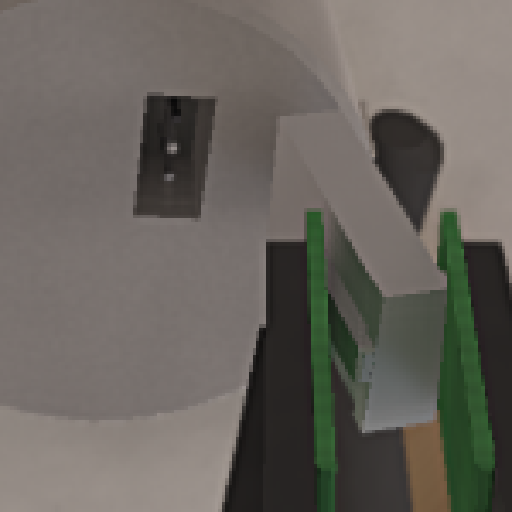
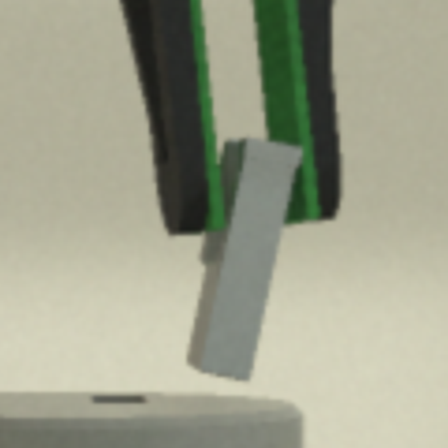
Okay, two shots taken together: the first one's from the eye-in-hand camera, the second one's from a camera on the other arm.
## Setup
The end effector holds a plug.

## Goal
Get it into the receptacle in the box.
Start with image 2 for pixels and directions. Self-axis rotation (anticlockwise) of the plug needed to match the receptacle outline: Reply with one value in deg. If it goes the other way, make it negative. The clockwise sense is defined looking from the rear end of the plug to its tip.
-3
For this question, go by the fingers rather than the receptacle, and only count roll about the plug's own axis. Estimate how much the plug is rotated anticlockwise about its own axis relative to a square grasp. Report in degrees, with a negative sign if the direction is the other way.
-5
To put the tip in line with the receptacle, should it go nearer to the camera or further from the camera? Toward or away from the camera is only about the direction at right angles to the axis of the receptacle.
nearer
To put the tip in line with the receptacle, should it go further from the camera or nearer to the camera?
nearer
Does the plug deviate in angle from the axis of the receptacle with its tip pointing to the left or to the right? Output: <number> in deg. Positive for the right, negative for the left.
-12
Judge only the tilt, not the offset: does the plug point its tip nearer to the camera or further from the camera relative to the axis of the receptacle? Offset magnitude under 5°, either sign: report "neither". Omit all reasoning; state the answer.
neither
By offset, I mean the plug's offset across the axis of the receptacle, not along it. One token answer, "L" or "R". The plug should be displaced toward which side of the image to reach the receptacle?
L
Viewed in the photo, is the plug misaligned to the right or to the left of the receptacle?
Right
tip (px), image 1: (302, 170)
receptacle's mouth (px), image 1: (173, 158)
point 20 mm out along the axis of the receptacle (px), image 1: (191, 299)
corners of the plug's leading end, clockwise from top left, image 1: (278, 114), (340, 107), (325, 223), (265, 230)
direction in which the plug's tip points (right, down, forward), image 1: [-0.30, -0.63, 0.71]
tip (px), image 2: (216, 373)
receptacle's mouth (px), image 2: (118, 399)
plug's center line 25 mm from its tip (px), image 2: (263, 149)
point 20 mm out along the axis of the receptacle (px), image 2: (118, 214)
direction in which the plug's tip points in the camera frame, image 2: [-0.21, 0.98, 0.00]
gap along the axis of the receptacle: 2.7 mm
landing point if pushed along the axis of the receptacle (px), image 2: (216, 398)
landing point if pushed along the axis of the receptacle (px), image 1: (298, 153)
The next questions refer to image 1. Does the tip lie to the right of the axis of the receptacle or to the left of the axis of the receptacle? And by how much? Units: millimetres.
right, 10.7 mm
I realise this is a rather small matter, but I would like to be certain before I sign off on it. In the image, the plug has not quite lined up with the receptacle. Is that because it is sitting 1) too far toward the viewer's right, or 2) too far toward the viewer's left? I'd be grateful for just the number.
1
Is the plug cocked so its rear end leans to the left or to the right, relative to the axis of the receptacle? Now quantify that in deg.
right, 11°
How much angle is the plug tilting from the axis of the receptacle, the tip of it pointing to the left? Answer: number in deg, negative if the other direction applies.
+11
